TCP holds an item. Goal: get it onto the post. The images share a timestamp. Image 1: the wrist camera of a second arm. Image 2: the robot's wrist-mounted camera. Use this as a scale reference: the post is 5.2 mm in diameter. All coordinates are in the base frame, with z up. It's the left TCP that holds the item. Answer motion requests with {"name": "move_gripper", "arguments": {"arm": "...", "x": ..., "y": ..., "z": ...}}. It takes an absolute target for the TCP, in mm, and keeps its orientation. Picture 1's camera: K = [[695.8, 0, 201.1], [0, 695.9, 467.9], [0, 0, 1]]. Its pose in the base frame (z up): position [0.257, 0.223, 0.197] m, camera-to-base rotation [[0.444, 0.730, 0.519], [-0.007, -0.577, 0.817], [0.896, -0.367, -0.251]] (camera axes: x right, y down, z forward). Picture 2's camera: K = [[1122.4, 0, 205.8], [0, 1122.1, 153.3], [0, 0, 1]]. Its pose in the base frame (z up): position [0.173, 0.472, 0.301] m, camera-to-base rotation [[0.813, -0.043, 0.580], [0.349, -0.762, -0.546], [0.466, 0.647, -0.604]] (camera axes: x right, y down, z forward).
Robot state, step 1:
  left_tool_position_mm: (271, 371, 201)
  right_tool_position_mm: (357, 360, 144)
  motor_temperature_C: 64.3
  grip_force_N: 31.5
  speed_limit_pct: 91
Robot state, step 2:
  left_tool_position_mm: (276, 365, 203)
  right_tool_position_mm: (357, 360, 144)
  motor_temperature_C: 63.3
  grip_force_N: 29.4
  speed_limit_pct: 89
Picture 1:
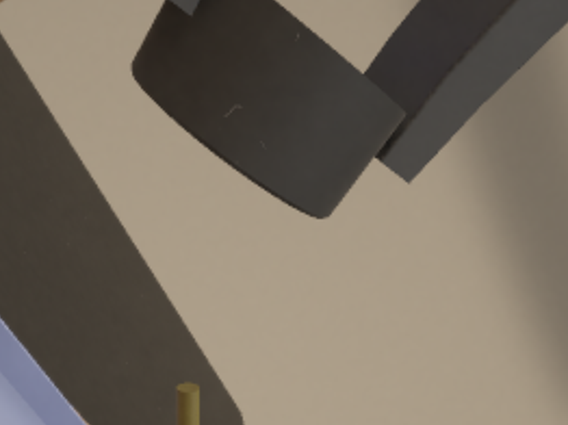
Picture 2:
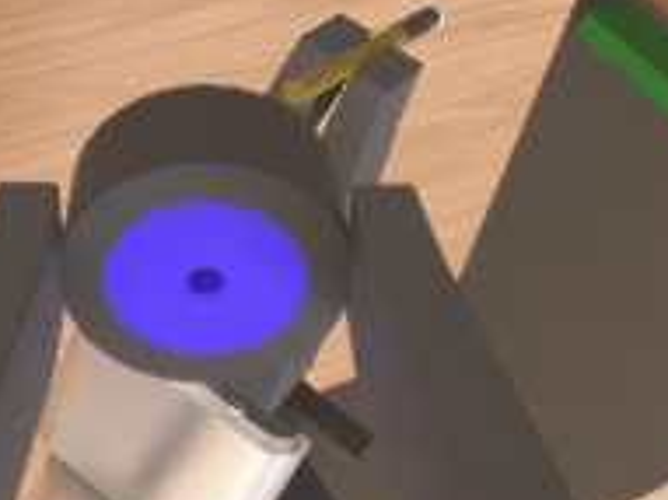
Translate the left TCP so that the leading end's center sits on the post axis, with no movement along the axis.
{"name": "move_gripper", "arguments": {"arm": "left", "x": 272, "y": 366, "z": 196}}
